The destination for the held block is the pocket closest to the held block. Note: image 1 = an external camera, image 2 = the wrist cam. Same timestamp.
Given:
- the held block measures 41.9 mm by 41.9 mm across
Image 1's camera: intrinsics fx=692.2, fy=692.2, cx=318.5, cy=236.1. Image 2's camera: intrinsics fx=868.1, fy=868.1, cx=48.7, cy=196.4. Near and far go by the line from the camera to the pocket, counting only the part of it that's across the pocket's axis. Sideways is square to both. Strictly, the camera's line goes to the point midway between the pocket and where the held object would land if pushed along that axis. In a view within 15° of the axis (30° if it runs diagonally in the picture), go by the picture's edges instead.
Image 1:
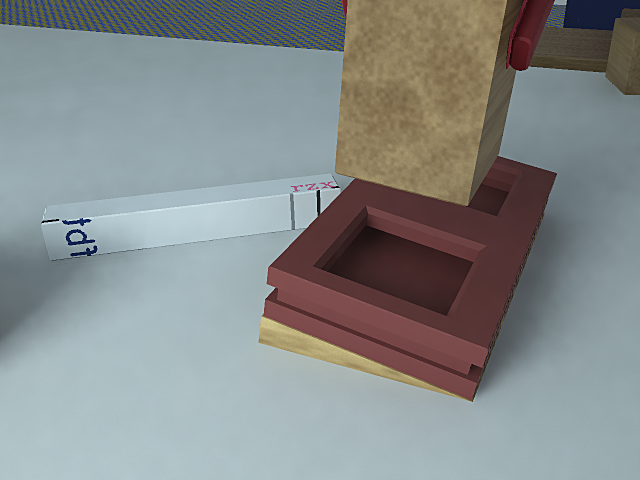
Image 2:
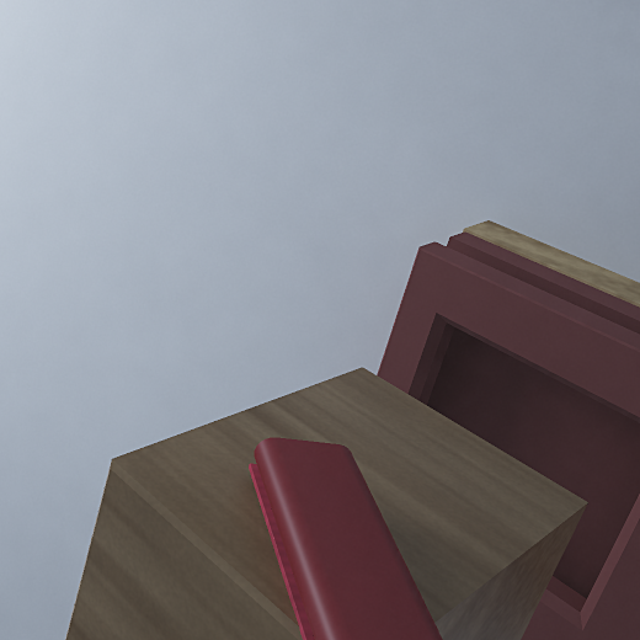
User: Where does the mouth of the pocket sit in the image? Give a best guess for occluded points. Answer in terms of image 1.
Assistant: x=404, y=255

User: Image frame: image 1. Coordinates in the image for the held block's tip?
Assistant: x=419, y=164

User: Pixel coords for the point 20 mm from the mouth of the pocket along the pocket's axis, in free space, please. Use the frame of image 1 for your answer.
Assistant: x=415, y=206

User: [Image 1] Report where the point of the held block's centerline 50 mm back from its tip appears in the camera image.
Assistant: x=443, y=5

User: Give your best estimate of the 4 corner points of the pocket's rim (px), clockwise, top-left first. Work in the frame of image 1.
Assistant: x=368, y=209, x=480, y=246, x=447, y=312, x=320, y=265

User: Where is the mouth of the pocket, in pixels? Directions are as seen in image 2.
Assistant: x=506, y=465

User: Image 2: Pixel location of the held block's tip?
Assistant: x=427, y=521

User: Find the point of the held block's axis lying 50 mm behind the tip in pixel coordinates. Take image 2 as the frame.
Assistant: x=260, y=626

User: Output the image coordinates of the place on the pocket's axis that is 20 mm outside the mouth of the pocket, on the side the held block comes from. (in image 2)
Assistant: x=458, y=498

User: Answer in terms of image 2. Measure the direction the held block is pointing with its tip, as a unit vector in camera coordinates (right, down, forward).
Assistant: [0.77, -0.08, 0.63]

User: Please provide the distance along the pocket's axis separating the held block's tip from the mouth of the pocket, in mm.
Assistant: 35 mm

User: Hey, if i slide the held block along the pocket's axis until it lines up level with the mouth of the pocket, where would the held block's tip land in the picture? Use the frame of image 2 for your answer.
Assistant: x=513, y=461

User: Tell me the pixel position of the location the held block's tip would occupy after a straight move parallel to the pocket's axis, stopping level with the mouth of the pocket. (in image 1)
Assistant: x=400, y=252

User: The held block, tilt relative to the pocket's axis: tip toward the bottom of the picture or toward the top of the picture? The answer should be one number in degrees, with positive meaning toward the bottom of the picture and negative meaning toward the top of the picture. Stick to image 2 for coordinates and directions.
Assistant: +1

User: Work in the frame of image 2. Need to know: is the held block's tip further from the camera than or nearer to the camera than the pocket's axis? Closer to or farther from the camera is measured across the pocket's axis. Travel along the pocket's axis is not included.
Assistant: nearer

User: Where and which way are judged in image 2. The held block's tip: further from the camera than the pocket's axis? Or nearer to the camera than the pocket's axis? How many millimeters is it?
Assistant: nearer, 2 mm

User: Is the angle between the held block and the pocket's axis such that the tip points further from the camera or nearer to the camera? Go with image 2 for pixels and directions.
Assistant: further

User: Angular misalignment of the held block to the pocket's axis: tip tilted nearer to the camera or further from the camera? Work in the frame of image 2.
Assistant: further

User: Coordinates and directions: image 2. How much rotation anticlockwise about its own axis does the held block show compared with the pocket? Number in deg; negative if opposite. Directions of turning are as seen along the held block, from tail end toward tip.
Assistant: 0

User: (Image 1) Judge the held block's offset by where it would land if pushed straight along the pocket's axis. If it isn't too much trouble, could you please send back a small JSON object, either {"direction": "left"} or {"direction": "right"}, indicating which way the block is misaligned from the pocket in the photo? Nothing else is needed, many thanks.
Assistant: {"direction": "left"}

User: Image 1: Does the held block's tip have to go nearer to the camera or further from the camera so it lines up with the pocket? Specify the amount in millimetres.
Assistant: nearer, 1 mm

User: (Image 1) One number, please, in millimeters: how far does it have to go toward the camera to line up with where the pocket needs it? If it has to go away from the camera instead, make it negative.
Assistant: +1 mm
